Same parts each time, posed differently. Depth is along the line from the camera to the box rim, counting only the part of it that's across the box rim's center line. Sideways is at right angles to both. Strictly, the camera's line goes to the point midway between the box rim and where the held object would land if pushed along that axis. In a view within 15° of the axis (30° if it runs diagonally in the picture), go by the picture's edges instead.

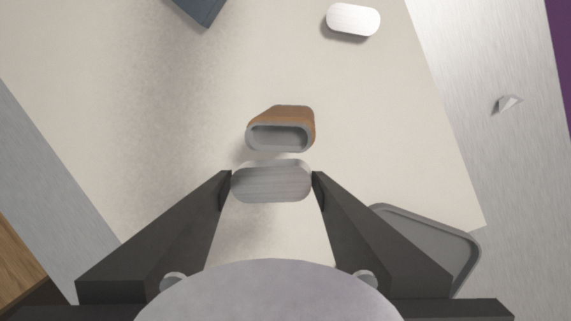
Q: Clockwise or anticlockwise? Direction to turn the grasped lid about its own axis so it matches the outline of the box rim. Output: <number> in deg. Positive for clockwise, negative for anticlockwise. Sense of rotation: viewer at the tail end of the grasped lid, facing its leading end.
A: 6
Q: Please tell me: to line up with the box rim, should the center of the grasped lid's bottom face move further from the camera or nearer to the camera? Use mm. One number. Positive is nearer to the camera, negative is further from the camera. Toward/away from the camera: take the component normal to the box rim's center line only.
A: 20.7
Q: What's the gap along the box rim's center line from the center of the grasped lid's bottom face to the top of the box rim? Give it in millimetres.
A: Unclear from nearly end-on: roughly 0 to 19 mm. A look from the side would help.

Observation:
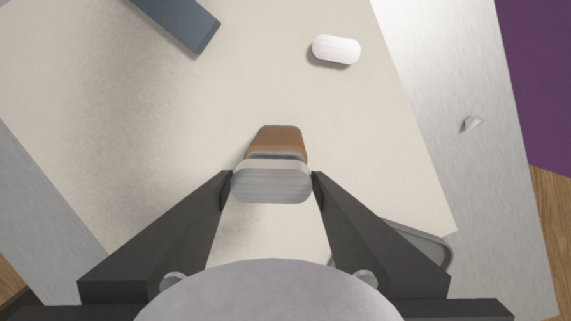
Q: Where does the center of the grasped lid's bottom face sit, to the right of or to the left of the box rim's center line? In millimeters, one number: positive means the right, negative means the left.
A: 0.0
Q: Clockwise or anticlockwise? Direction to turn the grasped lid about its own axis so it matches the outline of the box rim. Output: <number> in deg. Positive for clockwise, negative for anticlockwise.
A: 0
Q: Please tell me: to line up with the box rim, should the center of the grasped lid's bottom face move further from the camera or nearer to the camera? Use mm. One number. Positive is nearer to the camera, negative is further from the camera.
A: -0.5
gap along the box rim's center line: 21.9 mm

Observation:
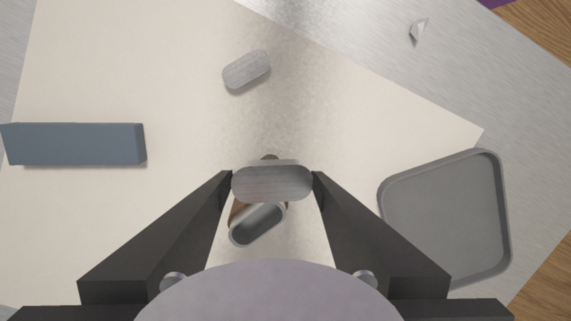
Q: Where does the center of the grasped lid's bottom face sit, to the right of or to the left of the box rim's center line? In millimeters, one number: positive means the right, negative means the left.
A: 8.0
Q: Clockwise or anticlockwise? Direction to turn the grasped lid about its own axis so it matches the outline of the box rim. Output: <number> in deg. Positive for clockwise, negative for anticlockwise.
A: -36
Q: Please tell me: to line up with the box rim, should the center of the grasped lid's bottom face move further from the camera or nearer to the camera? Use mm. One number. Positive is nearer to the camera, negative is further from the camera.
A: -33.5
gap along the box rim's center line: 1.4 mm

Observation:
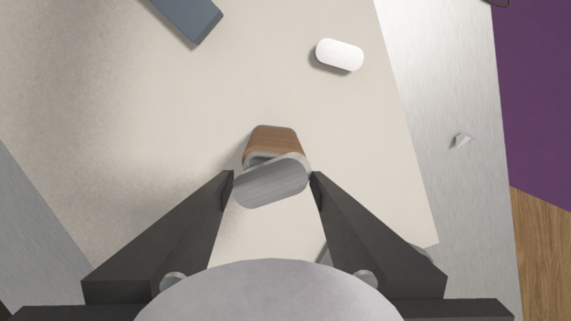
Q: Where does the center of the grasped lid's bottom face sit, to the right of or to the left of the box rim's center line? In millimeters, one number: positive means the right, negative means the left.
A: 0.1
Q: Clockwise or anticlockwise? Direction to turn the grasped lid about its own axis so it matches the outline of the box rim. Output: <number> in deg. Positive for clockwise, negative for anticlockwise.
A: 30
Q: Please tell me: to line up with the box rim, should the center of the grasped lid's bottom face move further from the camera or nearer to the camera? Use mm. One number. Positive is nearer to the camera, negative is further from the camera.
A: 0.0
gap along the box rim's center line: 14.7 mm

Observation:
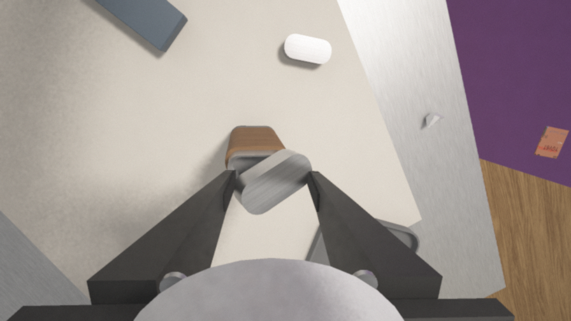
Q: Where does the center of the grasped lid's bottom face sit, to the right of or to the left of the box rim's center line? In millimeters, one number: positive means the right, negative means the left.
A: 3.7
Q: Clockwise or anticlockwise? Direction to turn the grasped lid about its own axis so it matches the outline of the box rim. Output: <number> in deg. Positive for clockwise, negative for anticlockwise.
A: 26
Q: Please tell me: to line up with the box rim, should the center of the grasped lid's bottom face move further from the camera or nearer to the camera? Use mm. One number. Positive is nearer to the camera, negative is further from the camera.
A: 0.8
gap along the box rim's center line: 18.8 mm

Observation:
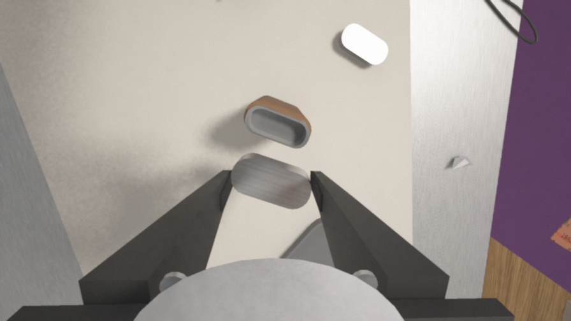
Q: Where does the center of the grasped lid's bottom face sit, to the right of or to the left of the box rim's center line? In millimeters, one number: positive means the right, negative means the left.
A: -3.1
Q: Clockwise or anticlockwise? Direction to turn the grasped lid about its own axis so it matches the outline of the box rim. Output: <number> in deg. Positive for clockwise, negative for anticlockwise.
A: 2
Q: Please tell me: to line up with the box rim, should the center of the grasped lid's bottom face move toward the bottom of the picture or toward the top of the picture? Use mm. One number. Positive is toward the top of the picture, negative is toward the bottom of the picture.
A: 28.3
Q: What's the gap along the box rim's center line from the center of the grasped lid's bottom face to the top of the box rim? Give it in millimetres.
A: Unclear from nearly end-on: roughly 4 to 23 mm. A look from the side would help.

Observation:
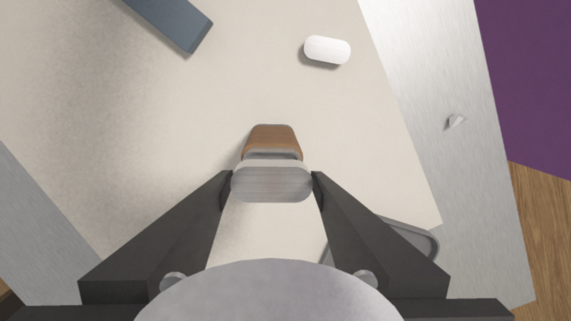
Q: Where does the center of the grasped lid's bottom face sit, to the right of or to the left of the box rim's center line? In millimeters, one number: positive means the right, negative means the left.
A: 0.0
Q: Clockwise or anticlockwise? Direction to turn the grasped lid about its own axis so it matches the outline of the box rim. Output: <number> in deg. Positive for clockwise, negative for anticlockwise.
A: 0
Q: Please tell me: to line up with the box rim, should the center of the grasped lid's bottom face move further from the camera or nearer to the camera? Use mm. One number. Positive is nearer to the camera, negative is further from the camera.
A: 0.0
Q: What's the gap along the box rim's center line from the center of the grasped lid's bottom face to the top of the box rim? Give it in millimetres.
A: Unclear at this size: roughly 18 to 39 mm. A closer look would settle it.

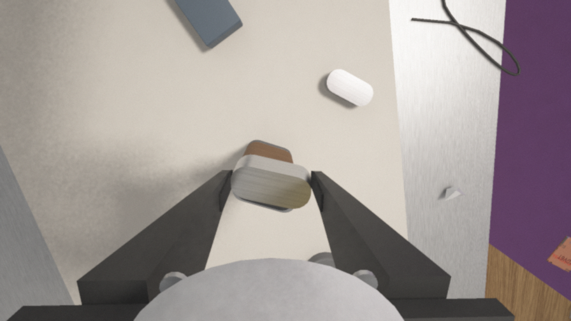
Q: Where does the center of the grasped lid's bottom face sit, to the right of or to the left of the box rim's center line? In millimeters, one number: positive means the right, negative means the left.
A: 4.2
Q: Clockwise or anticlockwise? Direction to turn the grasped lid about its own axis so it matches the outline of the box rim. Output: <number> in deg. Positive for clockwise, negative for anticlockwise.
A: 5
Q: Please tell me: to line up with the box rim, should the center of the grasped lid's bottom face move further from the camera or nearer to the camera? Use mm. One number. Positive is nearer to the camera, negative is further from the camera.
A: -14.1
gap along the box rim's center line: 3.1 mm
